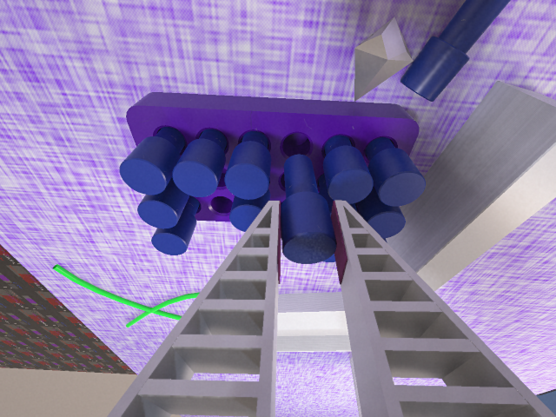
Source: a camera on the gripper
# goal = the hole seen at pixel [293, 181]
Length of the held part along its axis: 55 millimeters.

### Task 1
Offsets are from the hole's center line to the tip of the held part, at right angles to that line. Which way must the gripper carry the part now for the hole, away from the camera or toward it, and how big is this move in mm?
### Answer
Away from the camera, 23.1 mm.

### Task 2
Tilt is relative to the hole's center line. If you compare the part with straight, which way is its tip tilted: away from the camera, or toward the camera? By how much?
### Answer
Toward the camera, 4 degrees

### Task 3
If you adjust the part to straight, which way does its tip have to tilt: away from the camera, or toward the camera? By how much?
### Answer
Away from the camera, 4 degrees

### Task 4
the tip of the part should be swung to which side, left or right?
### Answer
right

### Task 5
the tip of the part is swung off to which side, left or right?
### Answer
left

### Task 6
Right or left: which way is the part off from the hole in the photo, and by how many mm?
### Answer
Right, 3.2 mm

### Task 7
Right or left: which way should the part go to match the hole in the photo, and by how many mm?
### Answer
Left, 3.2 mm
